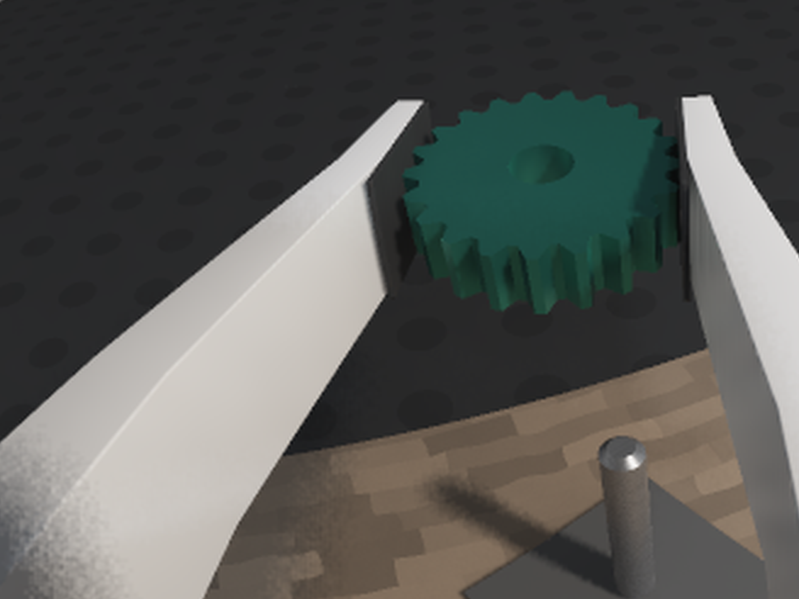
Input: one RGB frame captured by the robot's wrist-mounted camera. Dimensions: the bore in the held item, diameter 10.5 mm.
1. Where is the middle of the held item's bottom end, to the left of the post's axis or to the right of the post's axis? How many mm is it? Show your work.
Lower end at [548, 216], post at [621, 447]
Gap along the axis ≈ 61.5 mm
Pushed straight on, it lands at [579, 451]
Its miss has a component of 42.2 px left
Scale that way ≈ 4.8 px/mm
Offset = 42.2 / 4.8 = 8.8 mm
So: 8.8 mm left
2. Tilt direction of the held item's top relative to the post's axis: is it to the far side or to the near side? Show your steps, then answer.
If it were straight, the held item would be seen about 56° from end-on
It's seen about 51° from end-on
Its top leans 56 - 51 = 5° to the near side, so its lower end points to the far side
So: near side
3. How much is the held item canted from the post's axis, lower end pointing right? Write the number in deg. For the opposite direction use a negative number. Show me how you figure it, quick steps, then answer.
Lower end at [548, 216]
10 mm back along its center line: [541, 168]
If it were straight, that would be at [542, 165]
The difference has a component of 0.7 px left
At about 6.25 px/mm, that's 0.7 / 6.25 = 0.1 mm
Its top leans asin(0.1 / 10) = 1° that way, so its lower end points right
So: +1
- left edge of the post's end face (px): [606, 449]
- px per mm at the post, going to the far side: 3.5
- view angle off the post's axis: 39°
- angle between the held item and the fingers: 80°
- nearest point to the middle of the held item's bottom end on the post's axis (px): [600, 212]
